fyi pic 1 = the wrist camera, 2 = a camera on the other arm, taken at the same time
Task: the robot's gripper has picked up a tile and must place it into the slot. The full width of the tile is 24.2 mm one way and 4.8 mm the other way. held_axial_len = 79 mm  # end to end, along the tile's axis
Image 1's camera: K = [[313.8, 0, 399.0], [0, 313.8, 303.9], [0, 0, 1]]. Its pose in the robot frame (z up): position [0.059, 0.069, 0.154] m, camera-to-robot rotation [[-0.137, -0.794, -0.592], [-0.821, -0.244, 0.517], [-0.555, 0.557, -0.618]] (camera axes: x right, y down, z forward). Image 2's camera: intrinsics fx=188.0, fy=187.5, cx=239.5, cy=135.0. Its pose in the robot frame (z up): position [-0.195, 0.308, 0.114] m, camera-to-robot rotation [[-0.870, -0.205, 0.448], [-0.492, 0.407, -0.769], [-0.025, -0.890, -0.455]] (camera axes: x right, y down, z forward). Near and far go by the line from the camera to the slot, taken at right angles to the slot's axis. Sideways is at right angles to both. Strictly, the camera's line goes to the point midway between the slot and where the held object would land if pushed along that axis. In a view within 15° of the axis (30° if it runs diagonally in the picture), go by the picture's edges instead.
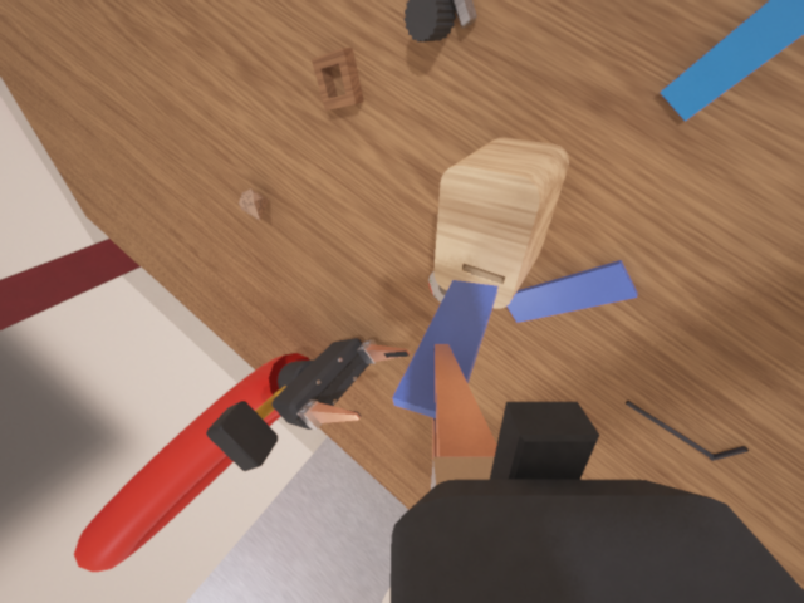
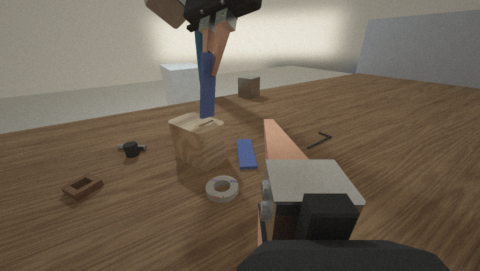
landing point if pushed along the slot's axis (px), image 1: (481, 277)
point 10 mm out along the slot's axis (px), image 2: (205, 116)
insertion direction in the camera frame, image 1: [0.55, -0.56, 0.62]
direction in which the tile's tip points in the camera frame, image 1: [0.40, -0.62, 0.67]
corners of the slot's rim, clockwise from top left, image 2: (198, 125), (211, 119), (214, 120), (201, 126)
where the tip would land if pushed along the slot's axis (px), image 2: (207, 123)
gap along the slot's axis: 9.5 mm
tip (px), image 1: (474, 286)
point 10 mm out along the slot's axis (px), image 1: (475, 283)
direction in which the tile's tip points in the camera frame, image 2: [-0.09, 0.94, 0.34]
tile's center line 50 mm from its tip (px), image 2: (208, 78)
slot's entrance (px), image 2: (206, 123)

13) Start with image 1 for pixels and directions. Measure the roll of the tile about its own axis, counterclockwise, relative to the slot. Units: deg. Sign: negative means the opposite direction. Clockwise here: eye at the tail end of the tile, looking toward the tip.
7.1

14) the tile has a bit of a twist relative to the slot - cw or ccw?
ccw
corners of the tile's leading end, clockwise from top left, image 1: (452, 279), (498, 285), (497, 293), (453, 286)

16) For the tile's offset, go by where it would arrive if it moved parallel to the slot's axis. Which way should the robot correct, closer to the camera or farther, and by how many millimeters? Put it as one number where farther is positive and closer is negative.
-2.4 mm

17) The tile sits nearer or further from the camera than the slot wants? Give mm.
Further, 2.4 mm.
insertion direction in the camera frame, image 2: [0.02, 0.89, 0.46]
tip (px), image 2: (207, 117)

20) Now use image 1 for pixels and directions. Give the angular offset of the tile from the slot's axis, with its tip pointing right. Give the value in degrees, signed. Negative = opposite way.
-9.4

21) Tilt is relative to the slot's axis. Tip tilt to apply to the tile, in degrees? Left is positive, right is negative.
-9.4°

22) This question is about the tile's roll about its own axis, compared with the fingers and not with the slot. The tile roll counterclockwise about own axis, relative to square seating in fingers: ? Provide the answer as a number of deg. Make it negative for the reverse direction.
2.4
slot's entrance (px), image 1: (482, 273)
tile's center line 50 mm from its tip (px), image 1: (446, 353)
